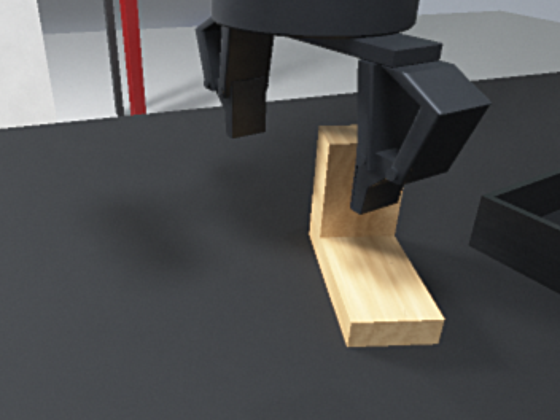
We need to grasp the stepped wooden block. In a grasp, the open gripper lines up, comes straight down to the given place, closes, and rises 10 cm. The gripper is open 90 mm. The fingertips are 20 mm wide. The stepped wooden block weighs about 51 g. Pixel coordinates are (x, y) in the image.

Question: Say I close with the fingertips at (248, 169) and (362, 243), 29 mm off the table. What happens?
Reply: It slips out as the fingers close.
